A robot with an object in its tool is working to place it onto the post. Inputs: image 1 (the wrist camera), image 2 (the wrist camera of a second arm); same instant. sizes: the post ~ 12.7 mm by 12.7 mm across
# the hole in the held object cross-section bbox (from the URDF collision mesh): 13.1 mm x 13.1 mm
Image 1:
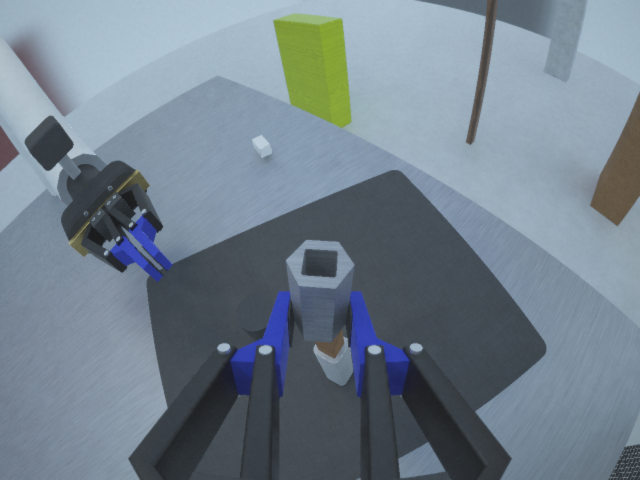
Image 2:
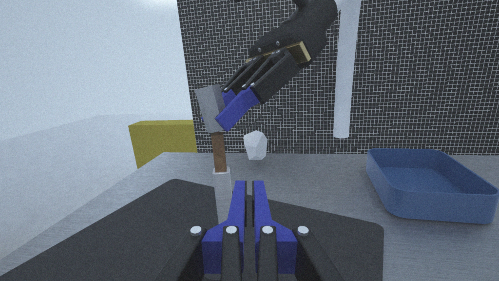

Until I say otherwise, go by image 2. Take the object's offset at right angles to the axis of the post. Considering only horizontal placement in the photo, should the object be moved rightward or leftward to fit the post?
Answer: It should be moved leftward.

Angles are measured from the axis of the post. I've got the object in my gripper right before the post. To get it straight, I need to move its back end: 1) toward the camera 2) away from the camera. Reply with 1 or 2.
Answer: 1

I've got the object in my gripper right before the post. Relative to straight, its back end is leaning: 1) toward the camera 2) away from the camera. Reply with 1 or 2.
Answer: 2

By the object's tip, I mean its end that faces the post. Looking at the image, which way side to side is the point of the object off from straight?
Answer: Right

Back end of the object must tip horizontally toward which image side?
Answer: Right
